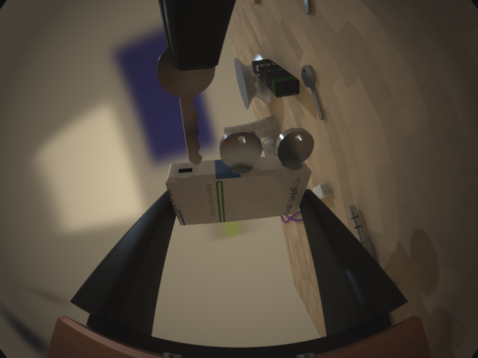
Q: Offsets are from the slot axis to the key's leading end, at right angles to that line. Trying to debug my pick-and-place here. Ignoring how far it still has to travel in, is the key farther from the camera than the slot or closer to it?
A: Closer

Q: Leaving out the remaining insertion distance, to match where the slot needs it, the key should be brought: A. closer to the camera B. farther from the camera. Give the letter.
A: B

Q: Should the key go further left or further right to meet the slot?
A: left

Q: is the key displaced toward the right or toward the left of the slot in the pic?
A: toward the right

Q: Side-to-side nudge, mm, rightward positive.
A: -6.1 mm
